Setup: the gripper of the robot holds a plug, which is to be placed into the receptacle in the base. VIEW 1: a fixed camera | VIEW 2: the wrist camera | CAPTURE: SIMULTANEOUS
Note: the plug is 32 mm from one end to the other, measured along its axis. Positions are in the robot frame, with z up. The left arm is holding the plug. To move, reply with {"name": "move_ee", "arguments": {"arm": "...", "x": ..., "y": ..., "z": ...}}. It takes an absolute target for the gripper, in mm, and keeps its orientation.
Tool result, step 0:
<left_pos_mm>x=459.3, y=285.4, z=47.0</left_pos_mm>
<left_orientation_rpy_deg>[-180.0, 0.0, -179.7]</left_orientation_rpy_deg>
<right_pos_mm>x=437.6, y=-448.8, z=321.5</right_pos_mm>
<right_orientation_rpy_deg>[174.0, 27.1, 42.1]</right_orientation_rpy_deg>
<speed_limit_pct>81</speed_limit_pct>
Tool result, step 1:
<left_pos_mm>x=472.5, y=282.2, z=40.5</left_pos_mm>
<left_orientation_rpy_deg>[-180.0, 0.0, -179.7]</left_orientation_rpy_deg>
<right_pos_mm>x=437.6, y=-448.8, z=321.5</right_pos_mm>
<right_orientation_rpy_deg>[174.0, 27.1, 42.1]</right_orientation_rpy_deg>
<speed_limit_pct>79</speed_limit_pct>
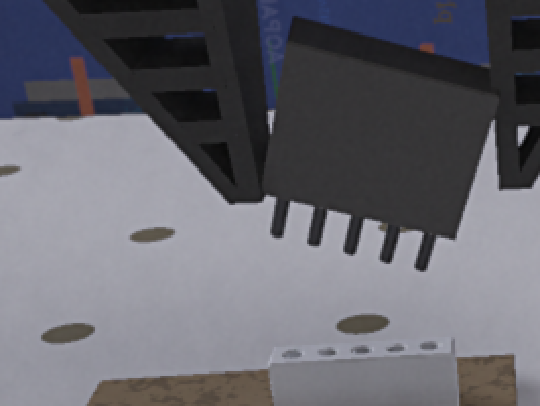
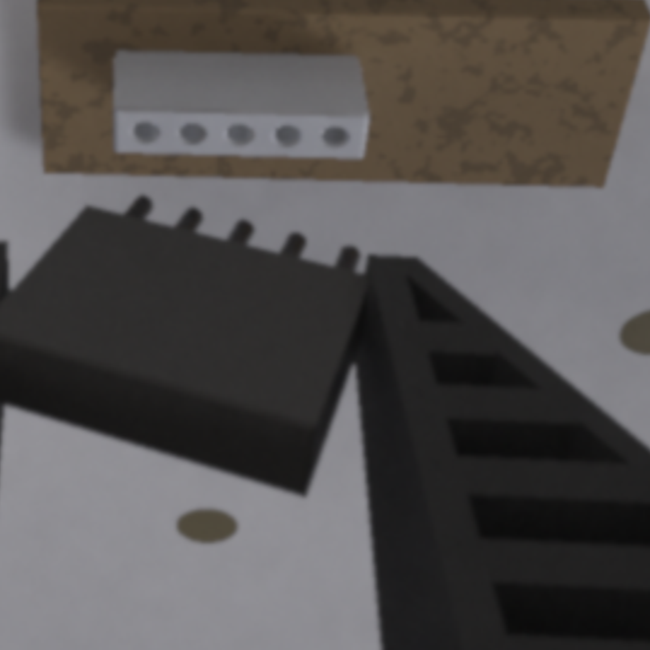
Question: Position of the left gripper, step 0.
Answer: x=459.3, y=285.4, z=47.0
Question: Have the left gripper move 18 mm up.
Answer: {"name": "move_ee", "arguments": {"arm": "left", "x": 472.5, "y": 282.2, "z": 58.5}}
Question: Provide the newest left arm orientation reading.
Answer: [-180.0, 0.0, -179.7]
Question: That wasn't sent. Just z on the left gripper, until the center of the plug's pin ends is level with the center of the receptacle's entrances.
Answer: {"name": "move_ee", "arguments": {"arm": "left", "x": 472.5, "y": 282.2, "z": 23.6}}
